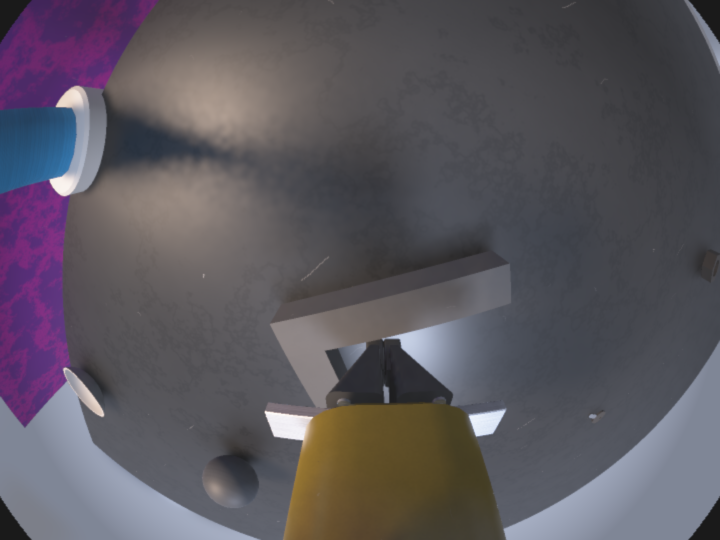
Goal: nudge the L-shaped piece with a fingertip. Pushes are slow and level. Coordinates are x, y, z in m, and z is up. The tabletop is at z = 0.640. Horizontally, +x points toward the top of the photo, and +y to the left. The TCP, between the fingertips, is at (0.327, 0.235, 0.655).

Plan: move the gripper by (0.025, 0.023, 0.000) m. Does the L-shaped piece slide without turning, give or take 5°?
No.

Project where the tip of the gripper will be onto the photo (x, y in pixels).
(340, 308)

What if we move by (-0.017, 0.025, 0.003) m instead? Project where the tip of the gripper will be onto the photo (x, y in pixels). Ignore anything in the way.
(339, 371)
